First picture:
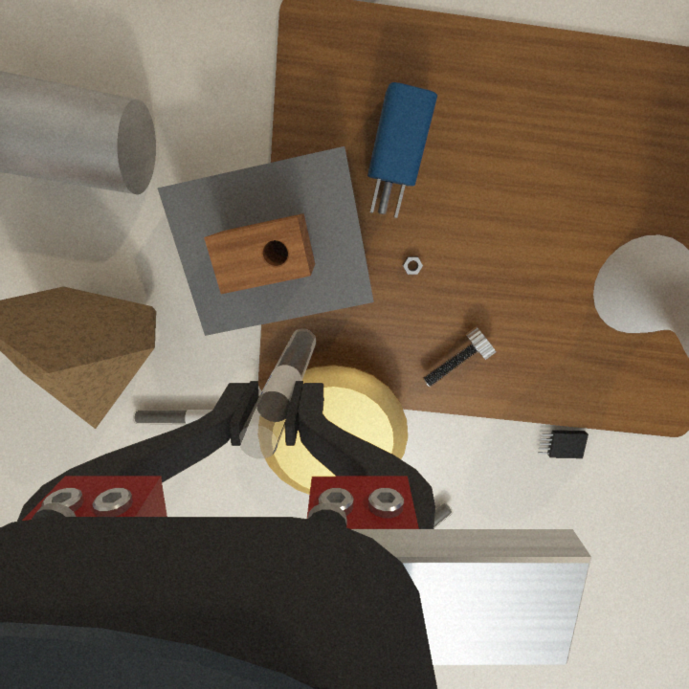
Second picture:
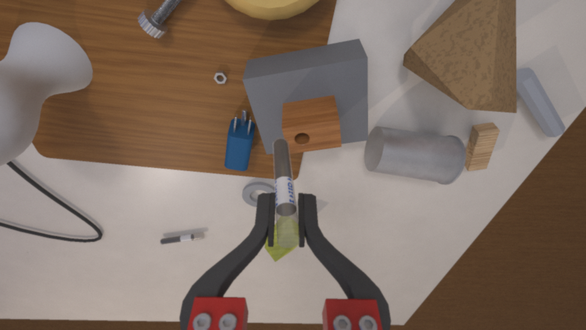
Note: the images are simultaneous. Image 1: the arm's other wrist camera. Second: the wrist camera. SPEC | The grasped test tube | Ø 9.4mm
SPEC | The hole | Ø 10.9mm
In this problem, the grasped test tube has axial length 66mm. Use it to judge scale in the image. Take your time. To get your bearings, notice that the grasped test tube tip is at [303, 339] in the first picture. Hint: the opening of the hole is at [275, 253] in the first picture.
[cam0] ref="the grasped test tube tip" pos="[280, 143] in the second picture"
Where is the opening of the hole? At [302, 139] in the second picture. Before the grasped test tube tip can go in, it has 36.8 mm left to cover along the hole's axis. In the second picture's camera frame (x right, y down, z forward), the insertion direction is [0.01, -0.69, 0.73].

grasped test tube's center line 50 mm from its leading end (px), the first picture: [273, 407]
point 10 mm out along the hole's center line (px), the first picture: [271, 256]
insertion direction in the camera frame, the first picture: [0.00, -0.33, 0.94]
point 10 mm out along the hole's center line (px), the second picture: [302, 148]
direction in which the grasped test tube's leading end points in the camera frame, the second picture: [-0.07, -0.65, 0.76]
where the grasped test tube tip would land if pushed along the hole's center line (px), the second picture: [282, 107]
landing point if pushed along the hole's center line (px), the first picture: [310, 313]

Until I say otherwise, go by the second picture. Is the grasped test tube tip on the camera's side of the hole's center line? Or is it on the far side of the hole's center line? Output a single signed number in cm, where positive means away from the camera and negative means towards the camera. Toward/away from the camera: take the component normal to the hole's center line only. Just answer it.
-2.70

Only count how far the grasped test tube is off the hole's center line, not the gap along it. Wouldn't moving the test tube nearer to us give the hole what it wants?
No

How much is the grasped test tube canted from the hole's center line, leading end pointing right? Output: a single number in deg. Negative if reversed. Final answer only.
-4.6

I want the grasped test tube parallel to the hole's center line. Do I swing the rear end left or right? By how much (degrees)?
left, 4.6 degrees

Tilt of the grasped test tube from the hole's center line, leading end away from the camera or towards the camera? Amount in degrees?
away, 2.8 degrees

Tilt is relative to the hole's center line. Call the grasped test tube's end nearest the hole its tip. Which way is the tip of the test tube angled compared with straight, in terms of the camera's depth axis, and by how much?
Away from the camera, 2.8°

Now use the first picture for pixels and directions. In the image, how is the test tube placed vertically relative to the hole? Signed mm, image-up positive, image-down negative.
-26.6 mm

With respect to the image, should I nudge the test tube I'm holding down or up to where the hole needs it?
up

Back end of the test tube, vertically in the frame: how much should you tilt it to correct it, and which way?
2.9°, up

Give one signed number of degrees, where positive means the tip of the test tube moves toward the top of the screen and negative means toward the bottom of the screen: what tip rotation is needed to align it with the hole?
-2.9
